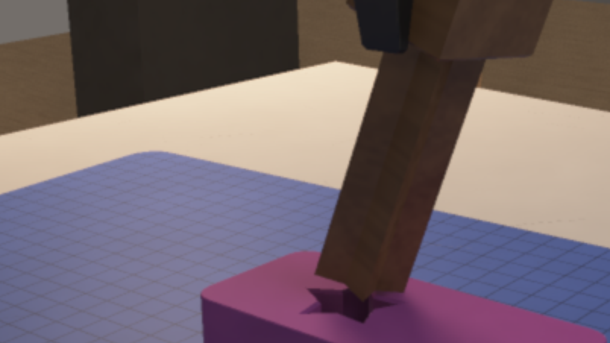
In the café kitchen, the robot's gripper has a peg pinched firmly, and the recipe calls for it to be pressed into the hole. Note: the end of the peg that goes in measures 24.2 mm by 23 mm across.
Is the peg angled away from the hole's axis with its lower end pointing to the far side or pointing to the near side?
far side

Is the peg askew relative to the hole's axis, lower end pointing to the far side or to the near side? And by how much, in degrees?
8 deg to the far side

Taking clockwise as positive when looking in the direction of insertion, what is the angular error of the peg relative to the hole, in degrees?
7°

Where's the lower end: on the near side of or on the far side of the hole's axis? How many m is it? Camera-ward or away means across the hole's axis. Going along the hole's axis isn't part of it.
0.0072 m to the far side

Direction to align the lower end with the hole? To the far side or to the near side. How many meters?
0.0072 m to the near side

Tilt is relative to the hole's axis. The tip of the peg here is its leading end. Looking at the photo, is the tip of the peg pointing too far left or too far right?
It's pointing too far left.

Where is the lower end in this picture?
(357, 276)

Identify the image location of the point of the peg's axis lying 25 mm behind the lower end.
(385, 192)

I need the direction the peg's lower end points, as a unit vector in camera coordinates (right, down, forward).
[-0.24, 0.86, 0.46]

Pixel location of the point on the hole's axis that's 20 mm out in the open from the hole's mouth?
(347, 227)

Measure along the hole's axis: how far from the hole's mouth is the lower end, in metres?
0.0041 m

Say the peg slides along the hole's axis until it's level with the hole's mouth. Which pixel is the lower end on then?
(358, 290)
